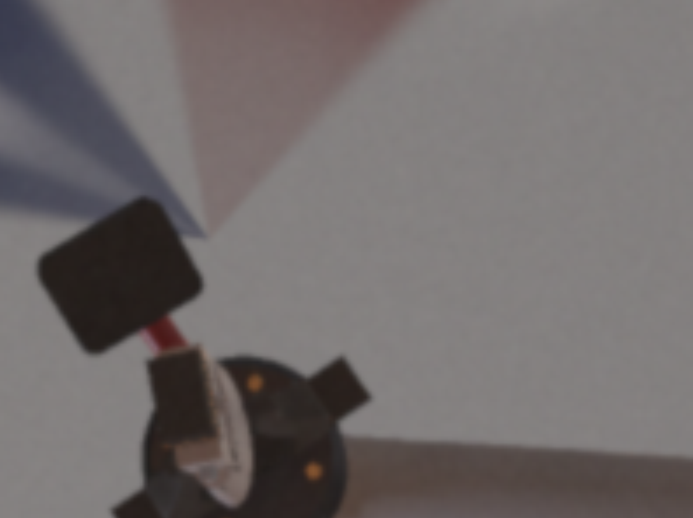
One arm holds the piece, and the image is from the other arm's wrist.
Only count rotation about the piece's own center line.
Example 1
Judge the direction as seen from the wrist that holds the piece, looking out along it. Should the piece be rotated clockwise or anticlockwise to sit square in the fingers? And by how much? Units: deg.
Clockwise, 22°
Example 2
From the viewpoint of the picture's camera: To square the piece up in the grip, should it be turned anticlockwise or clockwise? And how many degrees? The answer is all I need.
Anticlockwise, 22°
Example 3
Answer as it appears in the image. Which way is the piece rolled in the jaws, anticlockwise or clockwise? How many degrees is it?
Clockwise, 22°
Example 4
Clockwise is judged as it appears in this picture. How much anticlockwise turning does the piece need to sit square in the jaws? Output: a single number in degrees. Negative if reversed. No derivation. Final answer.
22
